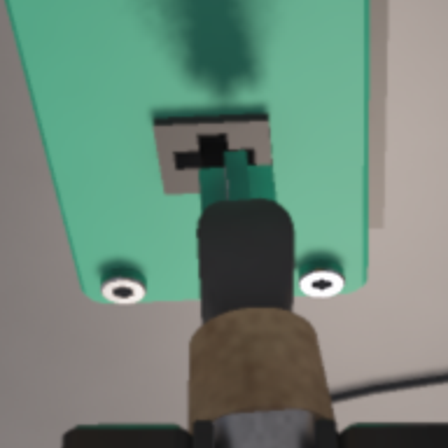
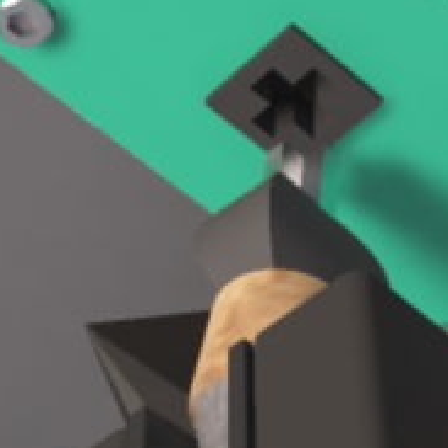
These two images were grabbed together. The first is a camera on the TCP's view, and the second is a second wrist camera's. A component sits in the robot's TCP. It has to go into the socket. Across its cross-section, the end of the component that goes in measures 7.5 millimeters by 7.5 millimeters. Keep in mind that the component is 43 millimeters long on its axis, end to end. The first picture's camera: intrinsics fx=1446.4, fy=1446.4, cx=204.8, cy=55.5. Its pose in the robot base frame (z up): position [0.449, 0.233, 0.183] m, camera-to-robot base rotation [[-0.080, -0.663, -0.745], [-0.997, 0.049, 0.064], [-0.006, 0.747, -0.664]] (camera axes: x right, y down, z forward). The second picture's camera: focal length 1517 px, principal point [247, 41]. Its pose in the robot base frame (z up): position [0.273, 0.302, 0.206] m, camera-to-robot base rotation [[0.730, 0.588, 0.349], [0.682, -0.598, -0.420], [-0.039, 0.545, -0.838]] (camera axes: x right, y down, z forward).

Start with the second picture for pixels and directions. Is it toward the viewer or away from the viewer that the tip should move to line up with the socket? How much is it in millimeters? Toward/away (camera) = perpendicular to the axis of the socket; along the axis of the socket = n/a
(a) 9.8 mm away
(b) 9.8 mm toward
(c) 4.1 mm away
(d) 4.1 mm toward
d

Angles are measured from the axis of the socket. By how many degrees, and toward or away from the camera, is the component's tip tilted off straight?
2.6 degrees, toward the camera.

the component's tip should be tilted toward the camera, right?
no

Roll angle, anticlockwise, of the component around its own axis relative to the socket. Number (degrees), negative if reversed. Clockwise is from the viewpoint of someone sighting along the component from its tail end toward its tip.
-3.0

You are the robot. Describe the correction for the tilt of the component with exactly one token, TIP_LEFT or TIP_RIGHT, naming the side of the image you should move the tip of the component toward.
TIP_LEFT

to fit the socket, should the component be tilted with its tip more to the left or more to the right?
left

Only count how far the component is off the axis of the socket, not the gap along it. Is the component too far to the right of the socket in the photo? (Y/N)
Y
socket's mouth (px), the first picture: [214, 159]
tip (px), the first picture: [235, 172]
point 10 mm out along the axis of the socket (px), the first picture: [214, 238]
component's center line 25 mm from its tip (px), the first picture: [258, 397]
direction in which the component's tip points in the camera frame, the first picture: [-0.07, -0.75, 0.66]
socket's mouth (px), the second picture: [293, 104]
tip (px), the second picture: [302, 169]
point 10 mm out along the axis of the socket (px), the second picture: [292, 170]
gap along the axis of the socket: 4.5 mm
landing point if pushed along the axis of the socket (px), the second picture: [303, 139]
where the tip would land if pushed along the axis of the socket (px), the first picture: [234, 137]
